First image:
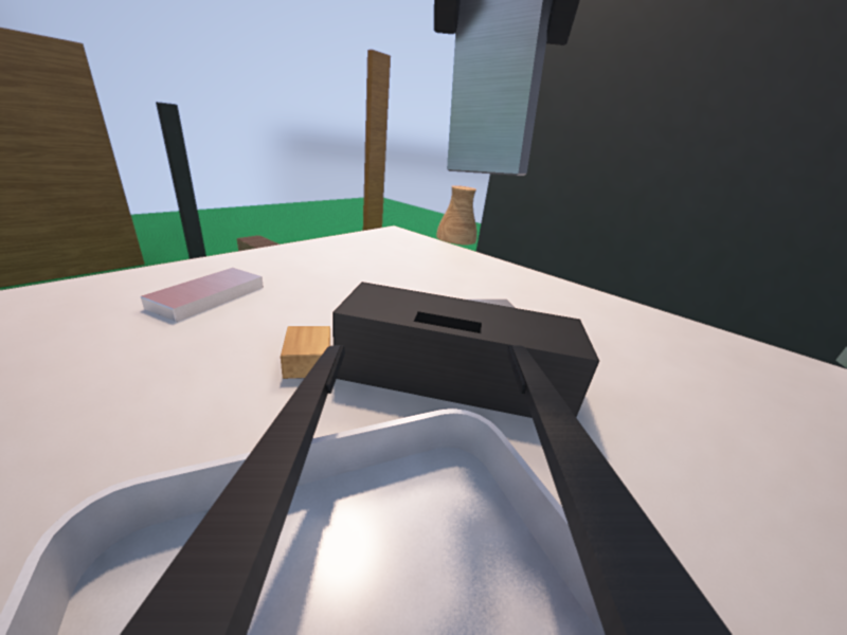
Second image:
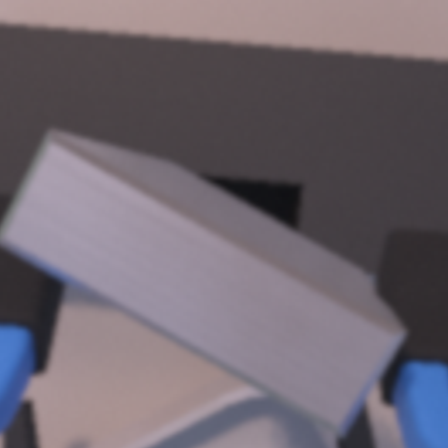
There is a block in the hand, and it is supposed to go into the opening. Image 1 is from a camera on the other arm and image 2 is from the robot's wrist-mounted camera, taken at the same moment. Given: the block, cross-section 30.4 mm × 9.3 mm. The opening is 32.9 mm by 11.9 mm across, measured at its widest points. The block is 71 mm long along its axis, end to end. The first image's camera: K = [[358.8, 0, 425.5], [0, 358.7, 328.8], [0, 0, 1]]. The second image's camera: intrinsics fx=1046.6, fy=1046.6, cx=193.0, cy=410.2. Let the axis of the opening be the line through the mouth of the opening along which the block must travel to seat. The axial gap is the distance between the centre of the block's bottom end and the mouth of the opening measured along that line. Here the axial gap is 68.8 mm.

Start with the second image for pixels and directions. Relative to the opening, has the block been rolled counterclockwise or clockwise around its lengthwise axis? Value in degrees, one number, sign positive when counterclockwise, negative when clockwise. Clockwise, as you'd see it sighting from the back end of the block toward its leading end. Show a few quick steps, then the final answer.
Across its leading end, its midline runs from (160, 195) to (340, 297)
Matched to the opening, that would run from (148, 236) to (354, 255)
So it's rolled about 24° clockwise
Answer: -24
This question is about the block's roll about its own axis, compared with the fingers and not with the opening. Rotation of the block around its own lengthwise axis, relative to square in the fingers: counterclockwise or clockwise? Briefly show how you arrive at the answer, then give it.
Across its leading end, its midline runs from (160, 195) to (340, 297)
Square in the fingers, that would run from (148, 236) to (354, 255)
So it's rolled about 24° clockwise
Answer: clockwise
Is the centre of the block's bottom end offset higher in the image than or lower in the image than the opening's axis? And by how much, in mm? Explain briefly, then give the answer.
Leading end at (250, 246), opening at (219, 206)
Gap along the axis ≈ 68.8 mm
Pushed straight in, it lands at (245, 211)
Its miss has a component of 5.3 px down in the image
Scale that way ≈ 4.99 px/mm
Offset = 5.3 / 4.99 = 1.1 mm
Answer: lower, 1.1 mm
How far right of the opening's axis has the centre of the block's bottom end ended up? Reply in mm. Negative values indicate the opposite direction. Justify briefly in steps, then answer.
Leading end at (250, 246), opening at (219, 206)
Gap along the axis ≈ 68.8 mm
Pushed straight in, it lands at (245, 211)
Its miss has a component of 26.2 px right
Scale that way ≈ 4.91 px/mm
Offset = 26.2 / 4.91 = 5.3 mm
Answer: 5.3
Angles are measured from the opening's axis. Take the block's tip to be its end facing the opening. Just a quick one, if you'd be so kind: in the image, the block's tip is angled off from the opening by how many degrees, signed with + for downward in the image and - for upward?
+3°
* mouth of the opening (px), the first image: (448, 322)
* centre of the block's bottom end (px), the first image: (485, 173)
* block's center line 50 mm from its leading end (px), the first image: (502, 12)
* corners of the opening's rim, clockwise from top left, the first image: (417, 311), (481, 322), (480, 333), (413, 321)
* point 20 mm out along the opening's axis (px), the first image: (454, 284)
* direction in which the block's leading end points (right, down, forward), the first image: [-0.04, 0.90, 0.43]
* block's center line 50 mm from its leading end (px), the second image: (220, 268)
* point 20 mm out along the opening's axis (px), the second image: (218, 213)
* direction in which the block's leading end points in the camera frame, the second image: [0.11, -0.20, 0.97]
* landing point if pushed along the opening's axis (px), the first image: (458, 324)
